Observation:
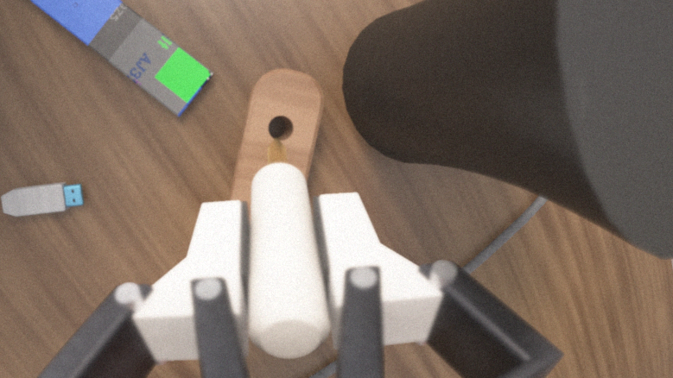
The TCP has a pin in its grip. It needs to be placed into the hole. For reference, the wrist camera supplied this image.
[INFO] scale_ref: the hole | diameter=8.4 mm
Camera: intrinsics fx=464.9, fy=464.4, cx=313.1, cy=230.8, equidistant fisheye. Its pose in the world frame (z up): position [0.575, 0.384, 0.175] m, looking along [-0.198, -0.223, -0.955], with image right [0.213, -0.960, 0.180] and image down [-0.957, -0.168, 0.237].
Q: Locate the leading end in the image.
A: (276, 139)
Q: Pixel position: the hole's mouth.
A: (280, 128)
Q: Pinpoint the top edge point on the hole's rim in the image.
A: (280, 115)
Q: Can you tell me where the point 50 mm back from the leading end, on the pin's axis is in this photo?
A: (281, 227)
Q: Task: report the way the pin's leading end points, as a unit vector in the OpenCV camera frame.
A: [-0.10, -0.58, 0.81]
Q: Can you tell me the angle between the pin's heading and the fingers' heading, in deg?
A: 10°
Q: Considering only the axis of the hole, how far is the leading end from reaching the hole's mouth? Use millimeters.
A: Unclear when looking along the axis: about 0 to 10 mm. A side view would help.
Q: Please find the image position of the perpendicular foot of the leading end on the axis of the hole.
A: (281, 128)
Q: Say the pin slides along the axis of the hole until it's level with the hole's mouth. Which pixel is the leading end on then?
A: (275, 138)
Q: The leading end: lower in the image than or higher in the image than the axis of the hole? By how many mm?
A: Lower, 3.4 mm
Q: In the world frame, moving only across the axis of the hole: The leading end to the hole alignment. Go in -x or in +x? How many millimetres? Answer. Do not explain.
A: +x, 3.8 mm
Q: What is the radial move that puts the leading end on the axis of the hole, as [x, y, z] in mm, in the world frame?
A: [3.8, -1.1, 0.0]
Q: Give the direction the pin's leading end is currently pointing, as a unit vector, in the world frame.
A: [0.37, 0.01, -0.93]
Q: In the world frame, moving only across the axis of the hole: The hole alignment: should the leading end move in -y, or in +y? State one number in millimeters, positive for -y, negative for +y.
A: 1.1
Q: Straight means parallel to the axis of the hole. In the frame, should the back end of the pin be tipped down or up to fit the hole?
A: up
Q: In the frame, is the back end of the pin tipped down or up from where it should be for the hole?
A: down
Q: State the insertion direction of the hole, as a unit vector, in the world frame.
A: [0.00, 0.00, -1.00]
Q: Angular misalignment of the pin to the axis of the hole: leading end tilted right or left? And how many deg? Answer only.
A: Right, 4°
